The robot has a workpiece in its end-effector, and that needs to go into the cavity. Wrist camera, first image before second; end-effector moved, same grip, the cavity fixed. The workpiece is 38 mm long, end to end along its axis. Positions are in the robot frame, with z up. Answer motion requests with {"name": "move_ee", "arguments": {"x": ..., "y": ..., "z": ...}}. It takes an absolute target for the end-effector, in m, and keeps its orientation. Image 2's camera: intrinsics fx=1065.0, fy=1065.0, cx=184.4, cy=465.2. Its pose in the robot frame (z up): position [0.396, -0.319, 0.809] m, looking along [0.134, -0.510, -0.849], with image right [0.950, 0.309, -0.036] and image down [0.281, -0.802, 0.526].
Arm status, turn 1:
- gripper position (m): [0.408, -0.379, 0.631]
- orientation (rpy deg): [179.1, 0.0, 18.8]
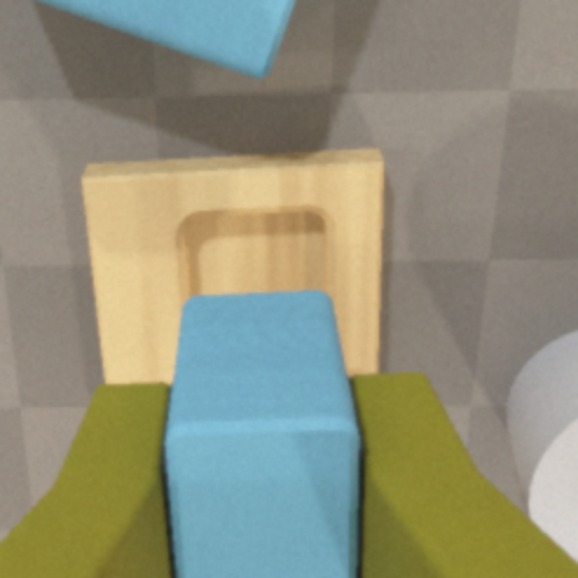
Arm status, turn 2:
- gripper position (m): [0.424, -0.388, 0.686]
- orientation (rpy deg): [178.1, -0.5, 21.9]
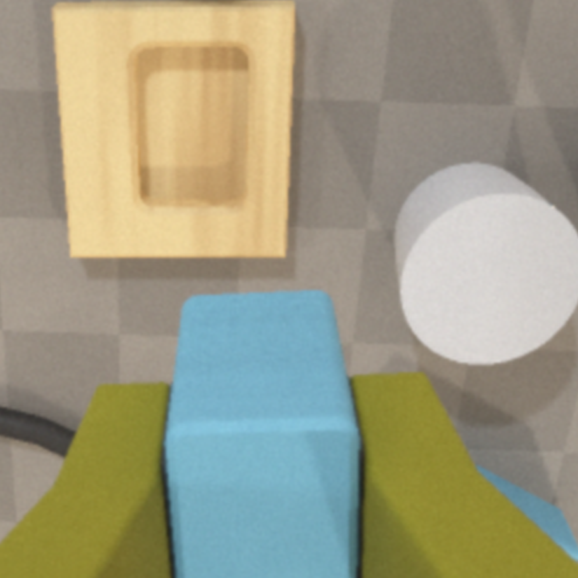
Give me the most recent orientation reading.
[178.1, -0.5, 21.9]
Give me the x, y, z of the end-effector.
[0.424, -0.388, 0.686]
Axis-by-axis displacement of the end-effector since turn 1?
[0.016, -0.009, 0.055]
